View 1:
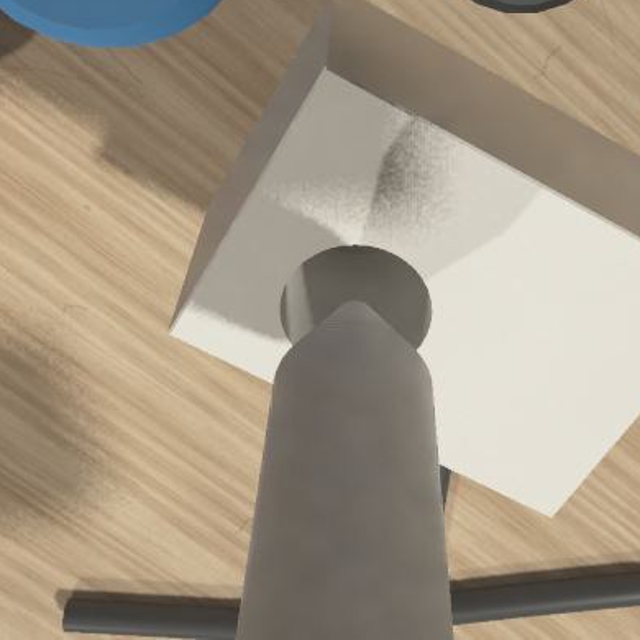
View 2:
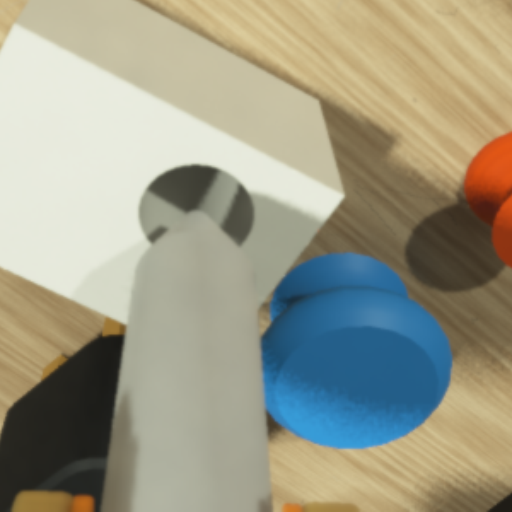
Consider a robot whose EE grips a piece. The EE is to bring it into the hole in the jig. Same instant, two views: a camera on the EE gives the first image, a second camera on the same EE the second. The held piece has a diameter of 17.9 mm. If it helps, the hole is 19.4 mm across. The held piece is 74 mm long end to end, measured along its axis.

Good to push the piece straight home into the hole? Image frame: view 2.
Yes. It's lined up and straight, so push it straight in.
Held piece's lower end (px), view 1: [355, 316]
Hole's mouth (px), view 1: [355, 312]
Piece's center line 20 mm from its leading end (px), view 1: [352, 413]
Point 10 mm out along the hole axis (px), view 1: [354, 356]
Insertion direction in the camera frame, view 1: [0.03, -0.42, 0.91]
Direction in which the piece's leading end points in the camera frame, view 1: [0.03, -0.42, 0.91]
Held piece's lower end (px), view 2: [196, 221]
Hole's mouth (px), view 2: [196, 214]
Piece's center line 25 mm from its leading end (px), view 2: [193, 322]
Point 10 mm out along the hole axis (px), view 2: [195, 250]
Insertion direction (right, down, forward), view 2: [0.03, -0.42, 0.91]
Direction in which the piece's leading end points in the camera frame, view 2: [0.03, -0.42, 0.91]
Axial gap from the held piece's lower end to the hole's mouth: 1.5 mm
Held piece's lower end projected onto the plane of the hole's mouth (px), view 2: [196, 216]
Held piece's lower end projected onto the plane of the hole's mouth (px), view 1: [355, 309]
